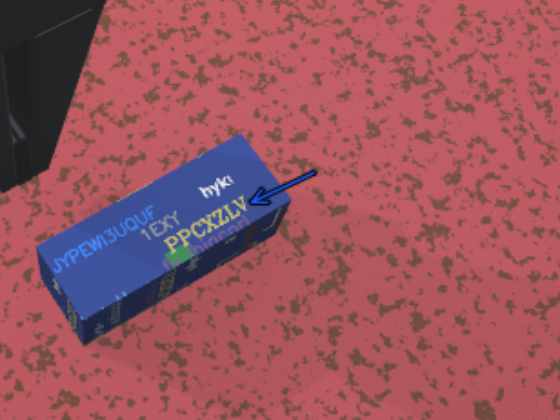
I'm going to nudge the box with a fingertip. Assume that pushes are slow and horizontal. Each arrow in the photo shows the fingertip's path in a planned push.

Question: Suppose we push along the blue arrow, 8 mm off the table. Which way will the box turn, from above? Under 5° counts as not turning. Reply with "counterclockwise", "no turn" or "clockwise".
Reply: no turn
